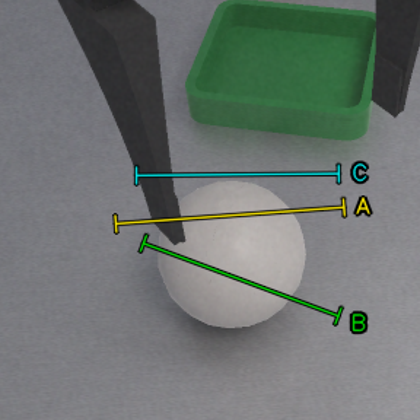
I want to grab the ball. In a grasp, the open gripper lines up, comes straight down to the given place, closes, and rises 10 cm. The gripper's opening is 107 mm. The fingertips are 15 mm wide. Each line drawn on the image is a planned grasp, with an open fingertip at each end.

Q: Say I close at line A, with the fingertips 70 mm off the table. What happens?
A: It slips out of the fingers as they lift.
